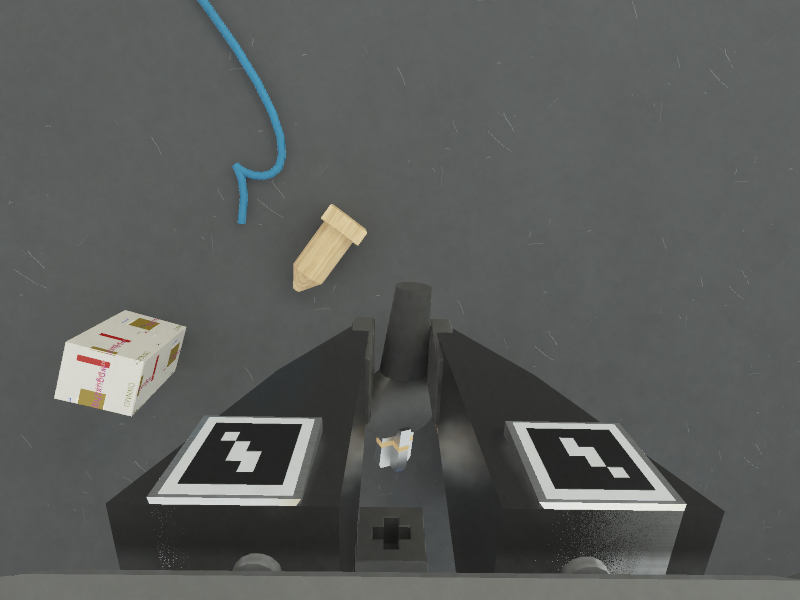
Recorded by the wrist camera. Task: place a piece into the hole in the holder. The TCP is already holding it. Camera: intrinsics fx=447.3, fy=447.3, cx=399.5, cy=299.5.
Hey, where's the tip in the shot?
x=391, y=461
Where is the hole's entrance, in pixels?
x=391, y=532
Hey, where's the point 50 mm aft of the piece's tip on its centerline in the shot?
x=411, y=310
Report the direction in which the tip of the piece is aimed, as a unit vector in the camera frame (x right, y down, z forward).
[-0.11, 0.95, 0.29]
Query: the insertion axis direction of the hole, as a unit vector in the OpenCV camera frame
[-0.03, 0.94, 0.33]
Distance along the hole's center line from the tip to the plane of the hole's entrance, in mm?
26 mm
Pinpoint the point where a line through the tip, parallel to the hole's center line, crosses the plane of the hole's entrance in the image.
x=389, y=526
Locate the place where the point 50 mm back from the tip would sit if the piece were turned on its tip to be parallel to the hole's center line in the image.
x=396, y=311
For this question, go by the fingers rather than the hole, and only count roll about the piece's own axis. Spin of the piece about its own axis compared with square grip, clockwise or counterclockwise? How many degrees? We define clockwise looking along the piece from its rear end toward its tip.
counterclockwise, 29 deg
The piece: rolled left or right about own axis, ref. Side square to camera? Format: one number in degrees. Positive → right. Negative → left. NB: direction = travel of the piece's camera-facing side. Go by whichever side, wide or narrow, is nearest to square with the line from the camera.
33
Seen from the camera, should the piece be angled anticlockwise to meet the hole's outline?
No
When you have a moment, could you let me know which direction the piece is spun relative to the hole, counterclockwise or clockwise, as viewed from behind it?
Counterclockwise
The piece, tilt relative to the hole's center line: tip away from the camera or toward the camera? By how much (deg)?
toward, 2 deg
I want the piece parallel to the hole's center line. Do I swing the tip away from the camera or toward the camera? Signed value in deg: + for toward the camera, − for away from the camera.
-2
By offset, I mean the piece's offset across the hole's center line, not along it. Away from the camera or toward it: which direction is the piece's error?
Away from the camera.
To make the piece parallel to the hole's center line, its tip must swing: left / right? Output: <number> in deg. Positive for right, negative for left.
5
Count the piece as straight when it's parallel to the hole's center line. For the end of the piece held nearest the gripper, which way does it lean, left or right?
right
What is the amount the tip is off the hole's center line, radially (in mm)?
2 mm
